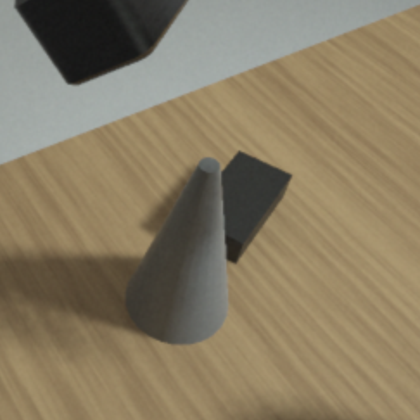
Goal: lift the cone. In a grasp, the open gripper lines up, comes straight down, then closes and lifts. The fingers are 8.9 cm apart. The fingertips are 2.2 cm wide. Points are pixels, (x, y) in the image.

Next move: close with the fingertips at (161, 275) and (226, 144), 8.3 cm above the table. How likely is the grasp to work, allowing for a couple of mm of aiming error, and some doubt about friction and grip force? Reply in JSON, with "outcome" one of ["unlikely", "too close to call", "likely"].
{"outcome": "likely"}
